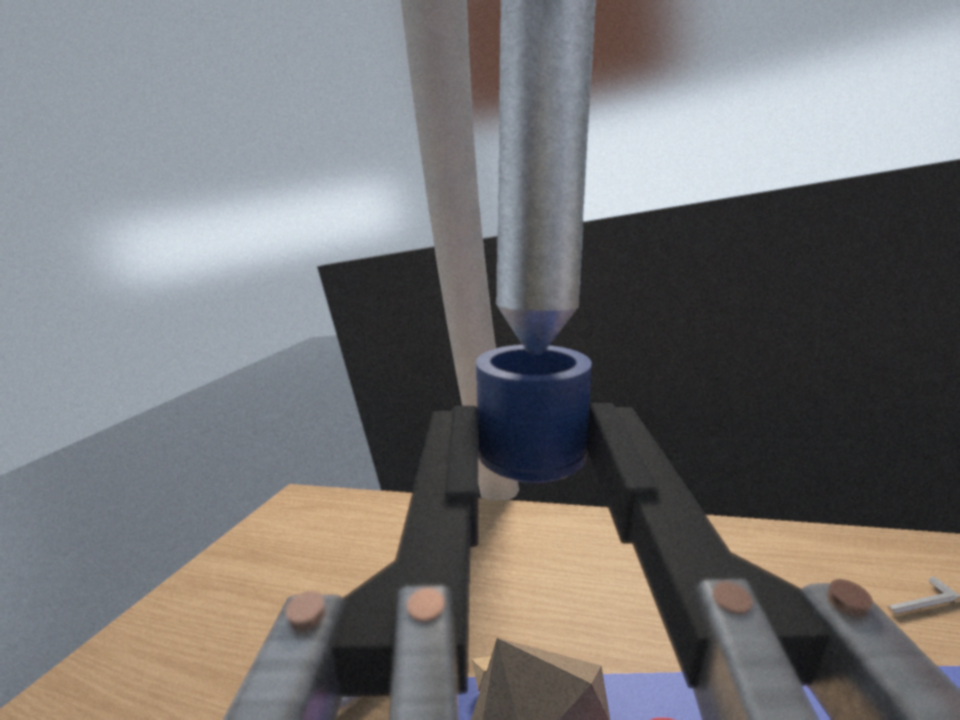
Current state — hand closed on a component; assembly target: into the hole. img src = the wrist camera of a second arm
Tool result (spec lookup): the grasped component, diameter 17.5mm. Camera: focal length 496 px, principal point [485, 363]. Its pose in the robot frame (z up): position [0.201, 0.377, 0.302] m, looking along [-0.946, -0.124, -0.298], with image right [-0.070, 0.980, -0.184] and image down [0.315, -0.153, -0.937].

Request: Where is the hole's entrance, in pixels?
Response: [533, 360]
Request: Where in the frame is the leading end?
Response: [535, 352]
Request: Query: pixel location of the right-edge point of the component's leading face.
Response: [544, 352]
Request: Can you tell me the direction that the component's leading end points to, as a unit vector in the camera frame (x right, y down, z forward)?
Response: [-0.01, 0.97, 0.25]
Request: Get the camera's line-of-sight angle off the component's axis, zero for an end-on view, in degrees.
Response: 77
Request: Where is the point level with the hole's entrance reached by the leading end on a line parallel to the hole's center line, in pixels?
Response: [535, 364]
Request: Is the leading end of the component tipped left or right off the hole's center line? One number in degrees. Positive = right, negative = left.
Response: -1
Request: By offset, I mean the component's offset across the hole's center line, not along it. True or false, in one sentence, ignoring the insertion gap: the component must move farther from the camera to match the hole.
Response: True, it must move farther from the camera.
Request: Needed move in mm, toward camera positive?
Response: -2.5 mm
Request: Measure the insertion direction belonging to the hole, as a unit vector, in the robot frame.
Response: [0.00, -0.17, -0.99]
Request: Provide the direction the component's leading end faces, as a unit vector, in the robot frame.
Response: [0.07, -0.19, -0.98]
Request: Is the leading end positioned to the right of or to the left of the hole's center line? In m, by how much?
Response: 0.0005 m right
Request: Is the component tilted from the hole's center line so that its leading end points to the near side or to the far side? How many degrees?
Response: 4° to the near side
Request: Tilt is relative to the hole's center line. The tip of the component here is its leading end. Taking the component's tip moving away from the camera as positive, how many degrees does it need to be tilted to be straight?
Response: 4°
